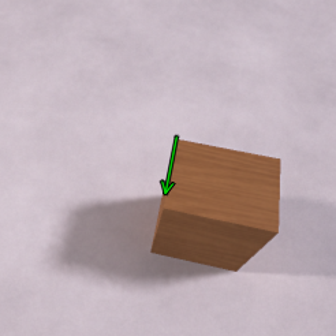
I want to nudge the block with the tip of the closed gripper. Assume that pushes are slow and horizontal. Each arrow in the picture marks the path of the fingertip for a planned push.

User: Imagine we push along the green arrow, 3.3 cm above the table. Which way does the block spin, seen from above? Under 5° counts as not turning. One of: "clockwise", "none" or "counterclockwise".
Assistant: counterclockwise
